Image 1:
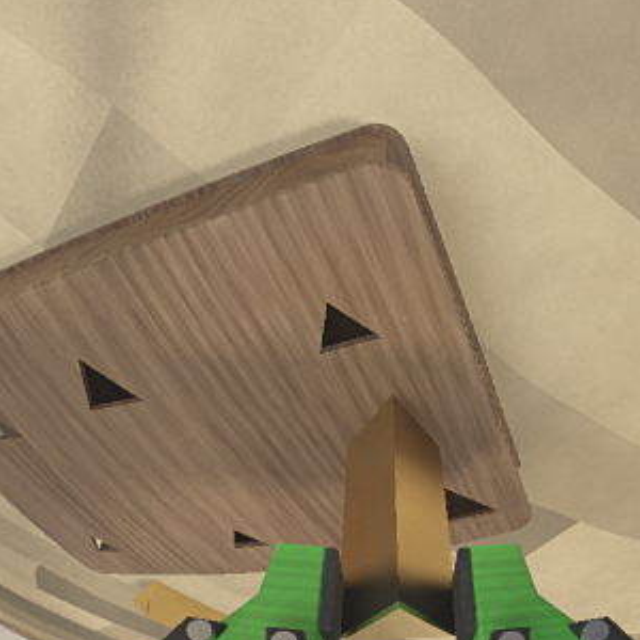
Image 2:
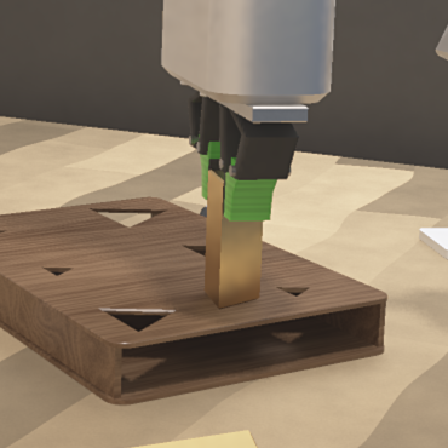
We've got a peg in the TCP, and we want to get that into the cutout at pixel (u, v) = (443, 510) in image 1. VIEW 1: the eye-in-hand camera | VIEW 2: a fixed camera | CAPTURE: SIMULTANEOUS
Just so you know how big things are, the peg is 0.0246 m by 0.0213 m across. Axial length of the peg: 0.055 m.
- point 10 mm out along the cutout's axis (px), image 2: [138, 293]
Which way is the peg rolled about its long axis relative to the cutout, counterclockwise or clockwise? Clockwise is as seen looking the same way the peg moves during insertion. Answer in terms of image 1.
clockwise
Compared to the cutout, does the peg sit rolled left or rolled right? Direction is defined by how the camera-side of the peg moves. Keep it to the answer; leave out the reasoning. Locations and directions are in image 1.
right
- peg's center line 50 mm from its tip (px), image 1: [398, 607]
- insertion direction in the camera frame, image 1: [-0.03, -0.43, 0.90]
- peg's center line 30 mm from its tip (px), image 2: [230, 232]
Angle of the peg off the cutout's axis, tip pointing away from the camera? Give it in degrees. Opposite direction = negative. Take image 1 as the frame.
0
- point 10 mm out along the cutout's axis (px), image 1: [446, 536]
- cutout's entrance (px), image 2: [138, 316]
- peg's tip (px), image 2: [227, 300]
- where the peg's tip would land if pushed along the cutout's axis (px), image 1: [392, 428]
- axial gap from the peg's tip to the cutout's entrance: 0.1 mm
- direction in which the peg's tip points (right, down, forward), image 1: [-0.03, -0.43, 0.90]
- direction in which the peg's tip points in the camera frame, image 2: [-0.01, 0.98, 0.21]
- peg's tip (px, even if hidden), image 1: [392, 428]
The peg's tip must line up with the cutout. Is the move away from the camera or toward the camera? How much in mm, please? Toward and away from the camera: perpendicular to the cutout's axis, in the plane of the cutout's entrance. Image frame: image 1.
away, 43.0 mm
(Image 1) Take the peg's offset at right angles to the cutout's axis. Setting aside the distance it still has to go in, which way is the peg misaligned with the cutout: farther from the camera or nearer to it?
Nearer
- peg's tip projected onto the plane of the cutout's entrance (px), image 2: [227, 301]
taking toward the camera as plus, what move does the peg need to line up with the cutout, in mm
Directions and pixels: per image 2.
+25.1 mm
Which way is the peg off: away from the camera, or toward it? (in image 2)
away
